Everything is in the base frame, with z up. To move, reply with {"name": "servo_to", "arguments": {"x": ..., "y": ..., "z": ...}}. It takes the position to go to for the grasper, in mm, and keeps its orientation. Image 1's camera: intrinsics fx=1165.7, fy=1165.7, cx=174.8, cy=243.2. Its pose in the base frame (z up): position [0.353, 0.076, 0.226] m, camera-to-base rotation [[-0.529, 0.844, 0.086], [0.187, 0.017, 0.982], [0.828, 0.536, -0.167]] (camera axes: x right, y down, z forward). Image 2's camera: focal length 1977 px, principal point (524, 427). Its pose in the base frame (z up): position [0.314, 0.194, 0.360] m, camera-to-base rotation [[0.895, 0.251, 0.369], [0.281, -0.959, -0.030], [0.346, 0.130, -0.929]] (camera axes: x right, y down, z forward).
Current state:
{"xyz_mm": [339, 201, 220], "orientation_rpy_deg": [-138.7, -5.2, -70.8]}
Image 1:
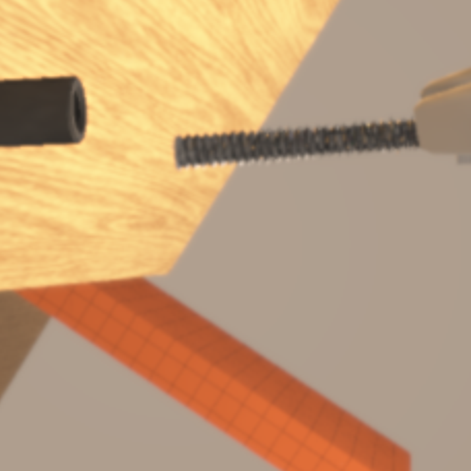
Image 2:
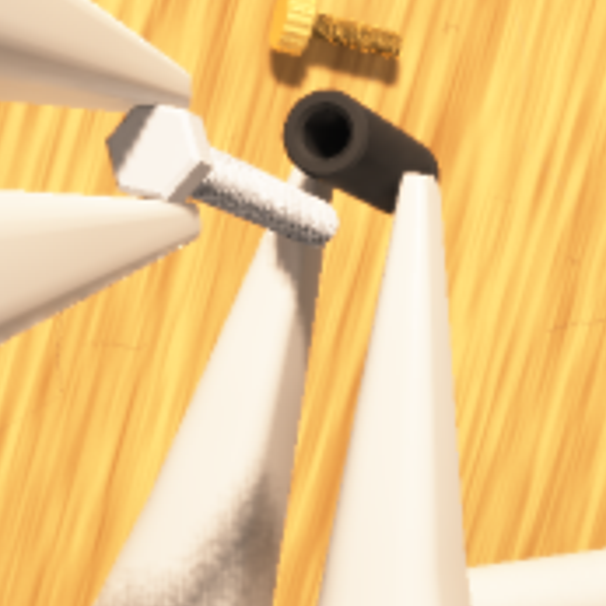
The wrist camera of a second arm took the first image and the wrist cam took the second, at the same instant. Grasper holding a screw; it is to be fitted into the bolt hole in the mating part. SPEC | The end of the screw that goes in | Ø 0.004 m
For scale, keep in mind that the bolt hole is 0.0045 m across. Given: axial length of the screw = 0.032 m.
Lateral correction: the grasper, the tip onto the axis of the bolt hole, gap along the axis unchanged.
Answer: {"name": "servo_to", "arguments": {"x": 334, "y": 210, "z": 216}}
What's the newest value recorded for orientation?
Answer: [-138.7, -5.2, -70.8]
